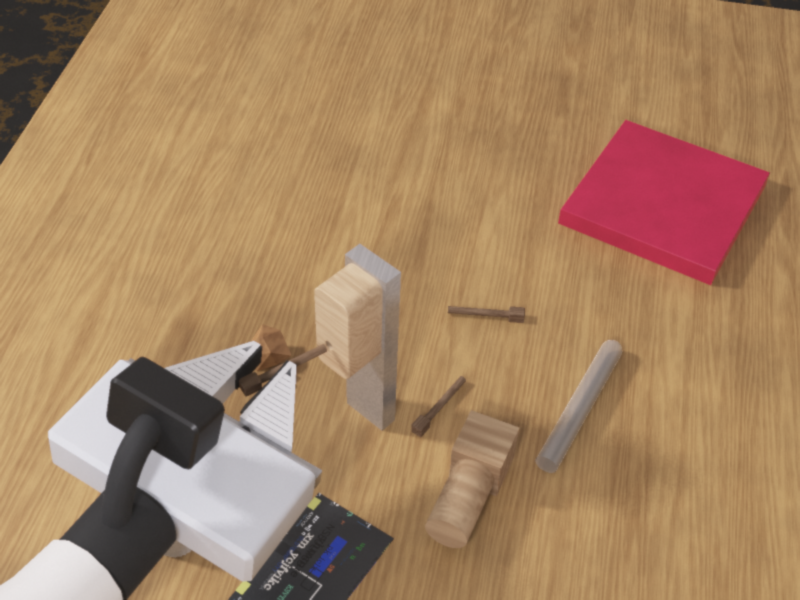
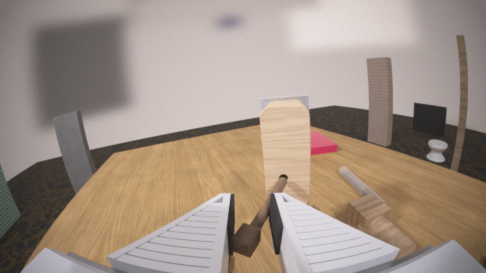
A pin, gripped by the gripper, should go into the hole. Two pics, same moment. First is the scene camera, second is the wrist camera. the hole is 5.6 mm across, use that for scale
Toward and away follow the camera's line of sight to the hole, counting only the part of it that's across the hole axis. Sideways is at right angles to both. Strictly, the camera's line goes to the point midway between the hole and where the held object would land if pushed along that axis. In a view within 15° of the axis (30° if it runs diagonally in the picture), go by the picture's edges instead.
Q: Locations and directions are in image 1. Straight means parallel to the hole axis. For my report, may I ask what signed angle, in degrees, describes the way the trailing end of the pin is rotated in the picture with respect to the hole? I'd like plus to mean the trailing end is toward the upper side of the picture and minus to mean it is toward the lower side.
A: +11°
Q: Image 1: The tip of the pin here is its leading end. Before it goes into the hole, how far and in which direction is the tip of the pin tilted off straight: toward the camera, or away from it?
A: 9° toward the camera
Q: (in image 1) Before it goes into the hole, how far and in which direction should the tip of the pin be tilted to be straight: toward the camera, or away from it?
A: 9° away from the camera
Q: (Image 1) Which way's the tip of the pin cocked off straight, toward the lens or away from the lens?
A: Toward
